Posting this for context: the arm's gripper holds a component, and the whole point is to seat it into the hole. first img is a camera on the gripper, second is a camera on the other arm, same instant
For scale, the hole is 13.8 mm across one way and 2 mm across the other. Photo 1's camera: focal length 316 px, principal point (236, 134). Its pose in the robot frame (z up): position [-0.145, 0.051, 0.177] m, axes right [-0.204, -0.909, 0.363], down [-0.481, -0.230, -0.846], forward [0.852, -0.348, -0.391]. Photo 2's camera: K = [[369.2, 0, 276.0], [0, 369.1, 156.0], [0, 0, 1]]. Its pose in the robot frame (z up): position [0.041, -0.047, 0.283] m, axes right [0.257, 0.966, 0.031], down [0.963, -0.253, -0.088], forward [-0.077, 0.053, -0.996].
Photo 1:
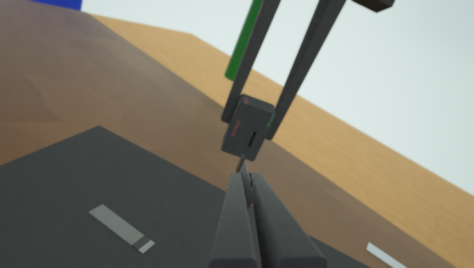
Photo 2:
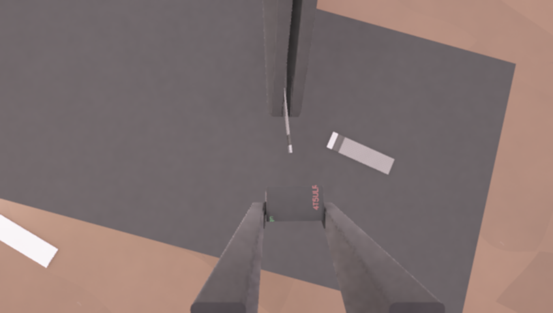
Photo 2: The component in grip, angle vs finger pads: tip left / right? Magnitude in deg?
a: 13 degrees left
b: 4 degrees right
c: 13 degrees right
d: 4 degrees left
b
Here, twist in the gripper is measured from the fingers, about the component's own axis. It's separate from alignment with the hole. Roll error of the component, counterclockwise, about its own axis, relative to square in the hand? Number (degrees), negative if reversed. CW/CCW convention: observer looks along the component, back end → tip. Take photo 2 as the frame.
-22
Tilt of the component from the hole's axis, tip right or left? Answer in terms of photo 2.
Right
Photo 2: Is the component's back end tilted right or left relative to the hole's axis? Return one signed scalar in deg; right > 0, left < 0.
-5
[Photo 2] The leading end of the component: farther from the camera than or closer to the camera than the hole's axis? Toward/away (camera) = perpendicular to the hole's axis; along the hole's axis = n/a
Farther
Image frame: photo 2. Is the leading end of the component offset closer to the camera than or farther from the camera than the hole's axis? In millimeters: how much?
Farther, 8.0 mm
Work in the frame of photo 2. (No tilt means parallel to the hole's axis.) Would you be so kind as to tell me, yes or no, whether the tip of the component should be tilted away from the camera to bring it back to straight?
No
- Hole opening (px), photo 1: (251, 140)
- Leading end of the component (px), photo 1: (239, 162)
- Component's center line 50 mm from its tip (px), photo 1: (249, 206)
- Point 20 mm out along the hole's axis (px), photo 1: (251, 154)
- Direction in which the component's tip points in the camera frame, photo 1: [-0.09, -0.37, 0.92]
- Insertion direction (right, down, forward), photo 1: [0.05, -0.48, 0.88]
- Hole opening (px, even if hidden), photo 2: (281, 190)
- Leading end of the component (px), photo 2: (290, 152)
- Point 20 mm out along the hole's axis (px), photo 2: (280, 152)
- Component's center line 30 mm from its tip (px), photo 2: (284, 99)
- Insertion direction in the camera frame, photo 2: [0.02, 0.99, -0.16]
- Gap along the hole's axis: 21.2 mm
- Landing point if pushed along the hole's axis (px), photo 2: (291, 191)
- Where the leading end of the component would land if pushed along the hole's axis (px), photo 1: (240, 145)
